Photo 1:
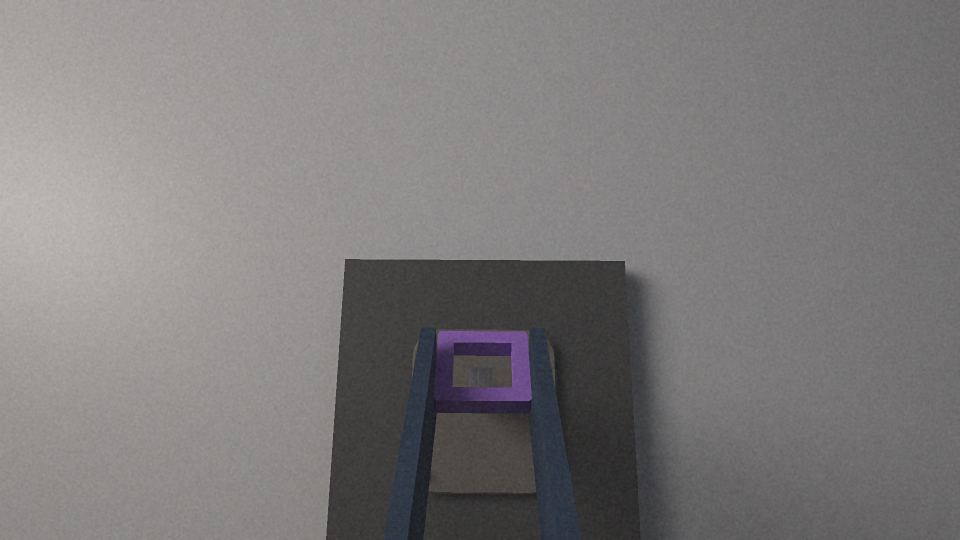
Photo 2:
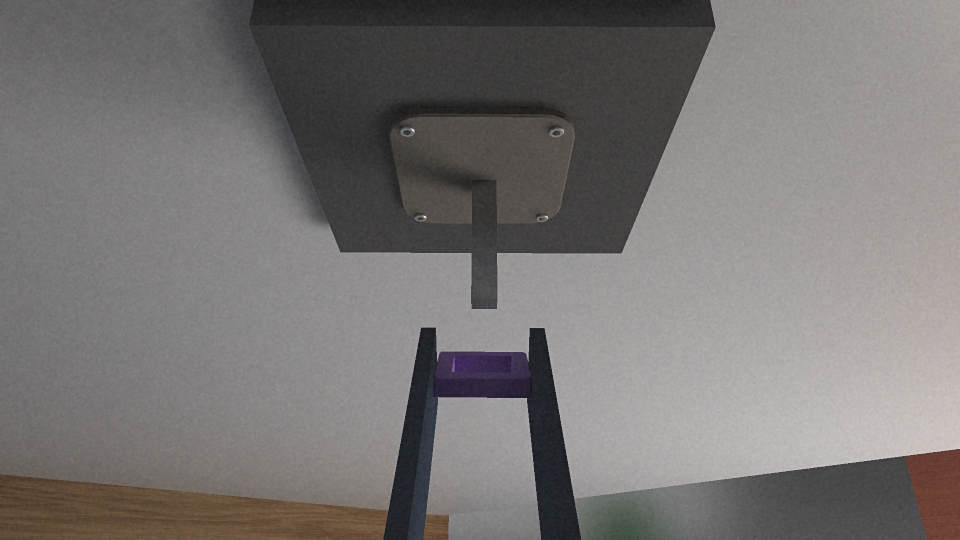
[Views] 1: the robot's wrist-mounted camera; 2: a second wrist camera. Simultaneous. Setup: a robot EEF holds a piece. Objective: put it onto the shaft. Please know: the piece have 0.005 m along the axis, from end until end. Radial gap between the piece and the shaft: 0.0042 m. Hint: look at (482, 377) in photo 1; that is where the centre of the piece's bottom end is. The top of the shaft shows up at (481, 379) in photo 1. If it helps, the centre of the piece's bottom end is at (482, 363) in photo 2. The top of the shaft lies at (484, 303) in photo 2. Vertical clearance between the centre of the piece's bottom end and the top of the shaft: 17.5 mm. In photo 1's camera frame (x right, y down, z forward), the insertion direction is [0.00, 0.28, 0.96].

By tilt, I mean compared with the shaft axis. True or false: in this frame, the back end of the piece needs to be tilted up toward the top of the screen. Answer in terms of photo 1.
False
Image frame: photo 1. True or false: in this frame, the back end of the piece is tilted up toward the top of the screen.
True
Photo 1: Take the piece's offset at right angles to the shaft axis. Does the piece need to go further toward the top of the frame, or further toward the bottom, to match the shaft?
Further toward the top
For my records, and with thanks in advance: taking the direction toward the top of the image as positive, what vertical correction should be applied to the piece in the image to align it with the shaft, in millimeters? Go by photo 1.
+1.5 mm
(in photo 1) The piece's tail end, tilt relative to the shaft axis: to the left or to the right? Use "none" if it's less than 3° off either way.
none
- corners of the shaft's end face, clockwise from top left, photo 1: (469, 367), (493, 367), (493, 392), (468, 392)
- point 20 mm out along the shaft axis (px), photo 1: (481, 370)
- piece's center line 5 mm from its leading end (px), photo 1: (482, 364)
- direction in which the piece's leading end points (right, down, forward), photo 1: [-0.01, 0.77, 0.63]
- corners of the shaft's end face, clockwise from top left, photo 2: (471, 298), (497, 298), (496, 309), (471, 308)
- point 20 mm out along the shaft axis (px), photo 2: (484, 374)
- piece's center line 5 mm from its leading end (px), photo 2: (482, 382)
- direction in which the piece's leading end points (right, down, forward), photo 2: [0.01, -0.99, -0.14]
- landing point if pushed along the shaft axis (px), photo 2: (482, 301)
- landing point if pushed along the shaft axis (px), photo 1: (482, 385)
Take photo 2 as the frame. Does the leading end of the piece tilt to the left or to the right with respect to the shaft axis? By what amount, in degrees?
0°
